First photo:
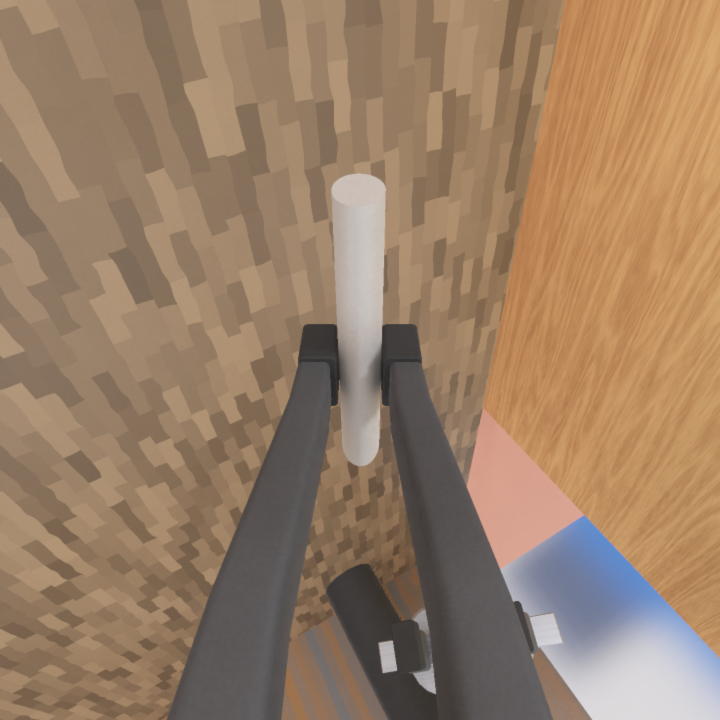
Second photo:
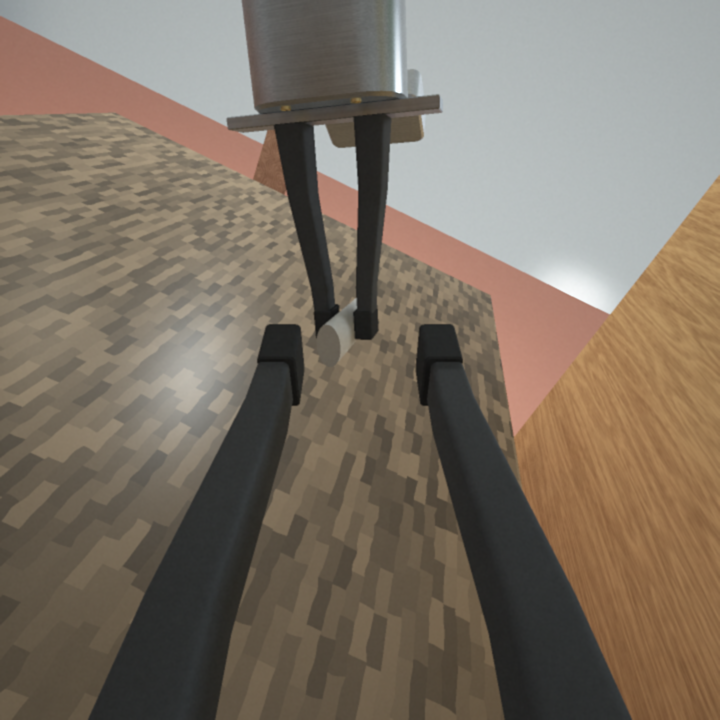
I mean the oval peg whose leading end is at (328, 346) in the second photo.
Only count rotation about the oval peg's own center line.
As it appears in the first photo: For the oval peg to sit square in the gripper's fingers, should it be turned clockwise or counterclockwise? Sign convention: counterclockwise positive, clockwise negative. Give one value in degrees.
0
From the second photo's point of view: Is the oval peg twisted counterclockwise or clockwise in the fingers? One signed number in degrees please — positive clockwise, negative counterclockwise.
0
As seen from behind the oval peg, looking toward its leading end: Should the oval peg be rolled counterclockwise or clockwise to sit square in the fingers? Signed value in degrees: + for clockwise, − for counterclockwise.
0
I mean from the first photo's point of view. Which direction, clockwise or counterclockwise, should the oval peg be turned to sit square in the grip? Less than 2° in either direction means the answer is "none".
none
